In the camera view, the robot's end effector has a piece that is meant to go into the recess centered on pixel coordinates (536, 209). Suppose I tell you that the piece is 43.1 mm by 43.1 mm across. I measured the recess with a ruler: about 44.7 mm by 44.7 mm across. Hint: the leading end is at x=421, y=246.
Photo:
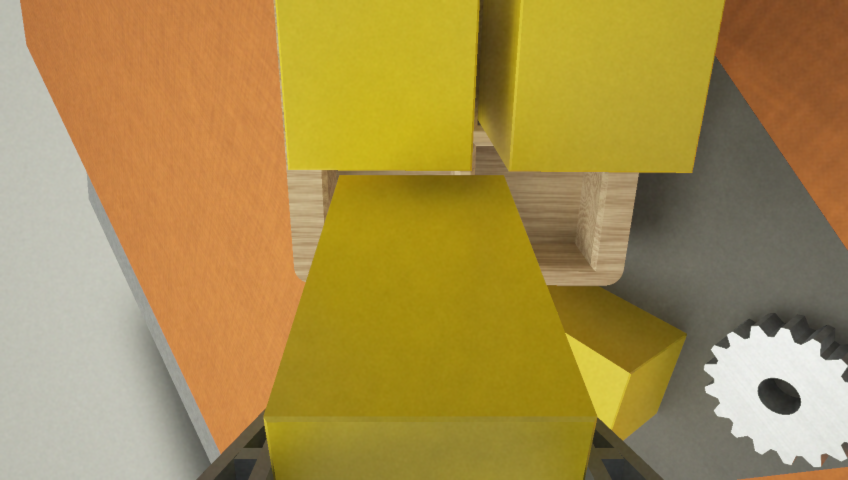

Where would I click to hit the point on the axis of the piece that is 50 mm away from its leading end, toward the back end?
x=424, y=363
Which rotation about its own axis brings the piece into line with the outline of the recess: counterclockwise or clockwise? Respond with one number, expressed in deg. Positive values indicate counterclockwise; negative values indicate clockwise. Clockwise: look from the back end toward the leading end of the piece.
0
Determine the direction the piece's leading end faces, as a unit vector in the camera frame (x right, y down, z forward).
[0.00, -0.47, 0.88]
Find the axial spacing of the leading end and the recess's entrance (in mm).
45.1 mm
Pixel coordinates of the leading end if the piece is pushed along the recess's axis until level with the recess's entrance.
x=419, y=198
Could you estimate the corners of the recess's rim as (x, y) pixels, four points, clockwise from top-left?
x=476, y=147, x=607, y=148, x=591, y=267, x=471, y=266
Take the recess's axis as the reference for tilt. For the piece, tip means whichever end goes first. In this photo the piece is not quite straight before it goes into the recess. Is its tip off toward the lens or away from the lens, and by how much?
Toward the lens, 6°
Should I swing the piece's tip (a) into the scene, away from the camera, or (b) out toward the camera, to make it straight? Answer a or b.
a
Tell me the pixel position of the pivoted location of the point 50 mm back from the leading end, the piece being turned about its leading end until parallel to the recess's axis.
x=423, y=341
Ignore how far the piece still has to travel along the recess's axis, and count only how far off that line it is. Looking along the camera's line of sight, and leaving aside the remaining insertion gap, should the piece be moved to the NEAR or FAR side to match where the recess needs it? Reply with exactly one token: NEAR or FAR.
FAR
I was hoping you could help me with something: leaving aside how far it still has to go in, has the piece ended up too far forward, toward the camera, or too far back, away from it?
forward
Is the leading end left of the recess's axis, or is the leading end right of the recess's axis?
Left
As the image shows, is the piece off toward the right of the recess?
No
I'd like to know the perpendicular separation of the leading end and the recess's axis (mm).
41.8 mm
